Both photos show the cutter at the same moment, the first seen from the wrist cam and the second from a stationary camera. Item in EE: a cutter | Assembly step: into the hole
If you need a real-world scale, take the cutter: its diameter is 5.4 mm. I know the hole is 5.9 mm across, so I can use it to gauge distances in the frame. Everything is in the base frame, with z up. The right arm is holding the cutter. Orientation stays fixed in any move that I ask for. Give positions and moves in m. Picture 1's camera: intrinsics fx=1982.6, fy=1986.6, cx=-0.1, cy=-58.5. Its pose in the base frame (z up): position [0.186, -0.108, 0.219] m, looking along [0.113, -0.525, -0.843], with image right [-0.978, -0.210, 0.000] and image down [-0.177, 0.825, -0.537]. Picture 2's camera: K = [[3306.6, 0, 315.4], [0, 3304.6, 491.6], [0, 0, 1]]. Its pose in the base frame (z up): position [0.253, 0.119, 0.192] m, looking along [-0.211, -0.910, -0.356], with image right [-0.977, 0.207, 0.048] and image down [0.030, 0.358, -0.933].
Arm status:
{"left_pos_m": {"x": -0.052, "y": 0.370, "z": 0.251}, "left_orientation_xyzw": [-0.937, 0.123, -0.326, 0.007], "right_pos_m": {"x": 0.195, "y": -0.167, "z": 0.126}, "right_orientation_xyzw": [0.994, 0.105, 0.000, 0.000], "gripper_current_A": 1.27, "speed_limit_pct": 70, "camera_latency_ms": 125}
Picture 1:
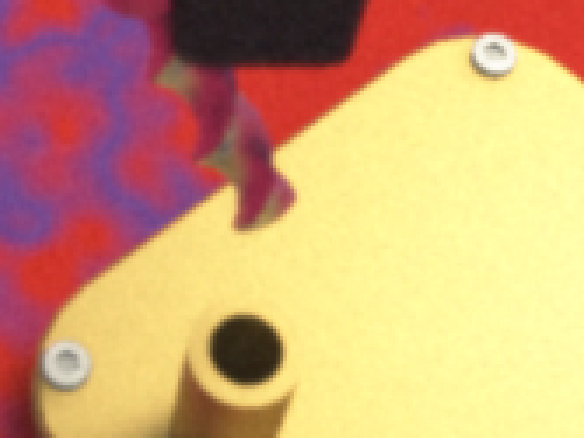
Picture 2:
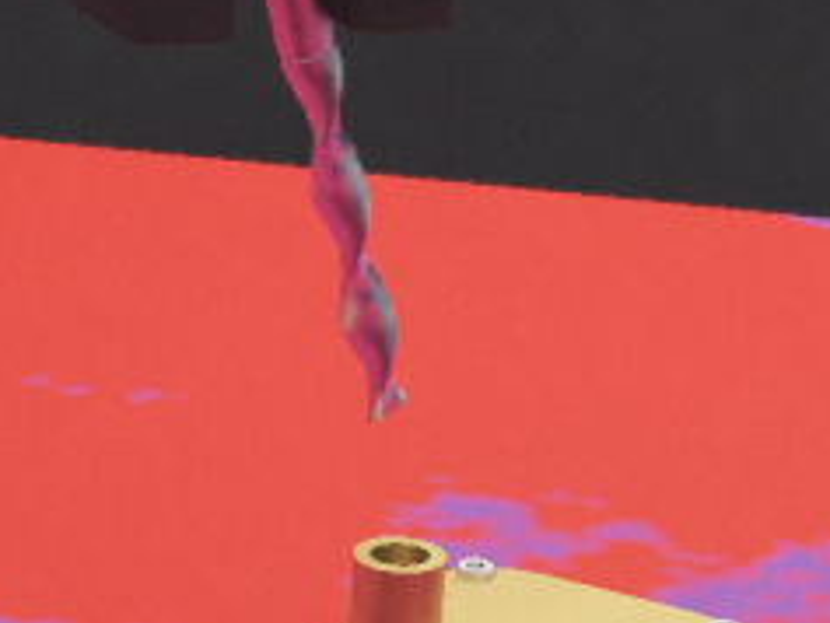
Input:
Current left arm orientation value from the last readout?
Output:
[-0.937, 0.123, -0.326, 0.007]
